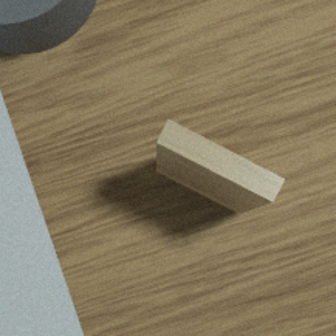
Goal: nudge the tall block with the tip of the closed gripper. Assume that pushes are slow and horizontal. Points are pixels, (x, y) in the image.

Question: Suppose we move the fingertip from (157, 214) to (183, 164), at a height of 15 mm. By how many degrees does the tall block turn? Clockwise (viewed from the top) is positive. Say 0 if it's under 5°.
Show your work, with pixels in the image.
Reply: In the image, it goes mostly up.
The center of mass is at (210, 174). Projected to the push's height, it's at (204, 182).
The push's line passes left of the center of mass.
Pushing up, left of the center of mass, turns it clockwise.
Answer: 20
